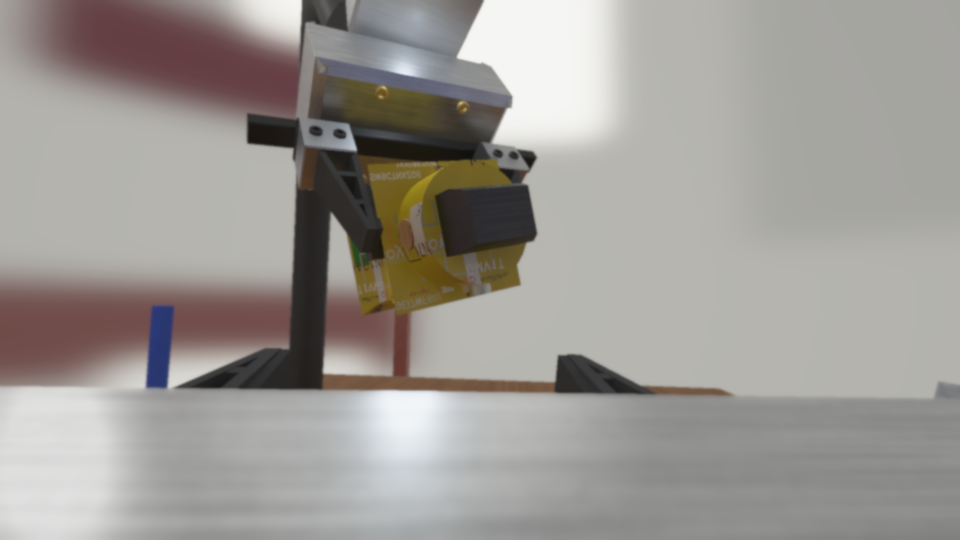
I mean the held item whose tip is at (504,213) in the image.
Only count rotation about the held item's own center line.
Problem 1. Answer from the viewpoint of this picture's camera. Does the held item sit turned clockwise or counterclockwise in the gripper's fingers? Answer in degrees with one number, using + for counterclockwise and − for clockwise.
9
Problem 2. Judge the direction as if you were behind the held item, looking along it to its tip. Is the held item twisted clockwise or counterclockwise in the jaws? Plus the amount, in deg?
clockwise, 9°
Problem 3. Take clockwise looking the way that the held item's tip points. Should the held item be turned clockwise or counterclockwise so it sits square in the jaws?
counterclockwise
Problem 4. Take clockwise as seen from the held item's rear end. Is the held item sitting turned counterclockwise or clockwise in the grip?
clockwise
